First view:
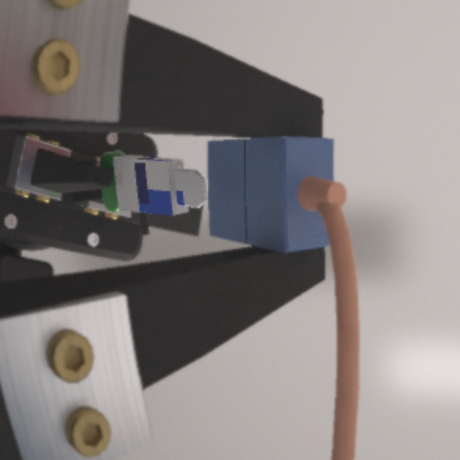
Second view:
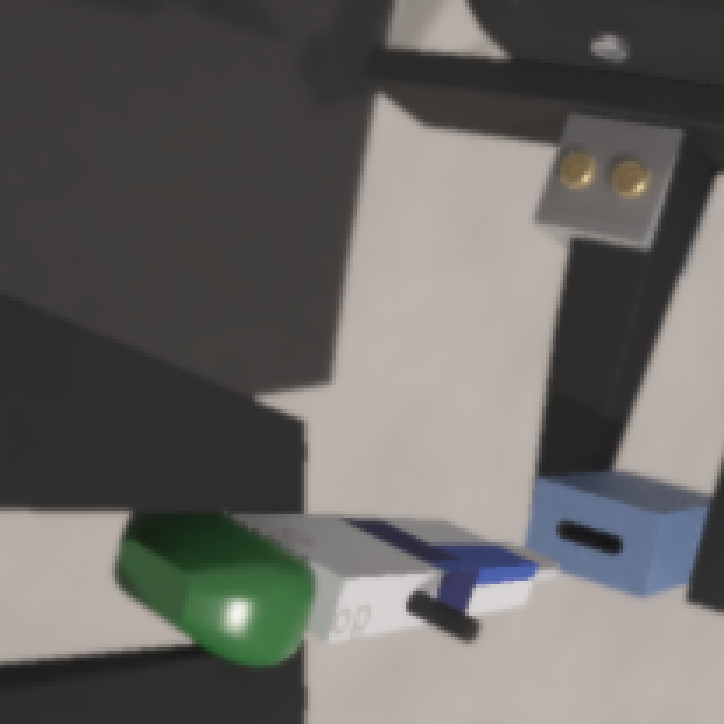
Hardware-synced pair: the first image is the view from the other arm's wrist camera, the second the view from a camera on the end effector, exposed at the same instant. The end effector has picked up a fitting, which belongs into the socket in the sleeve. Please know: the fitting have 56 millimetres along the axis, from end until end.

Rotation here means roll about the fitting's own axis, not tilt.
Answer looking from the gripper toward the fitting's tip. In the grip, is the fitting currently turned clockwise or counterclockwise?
Clockwise
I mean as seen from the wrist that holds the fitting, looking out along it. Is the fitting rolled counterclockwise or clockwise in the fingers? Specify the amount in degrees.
Clockwise, 20.7°
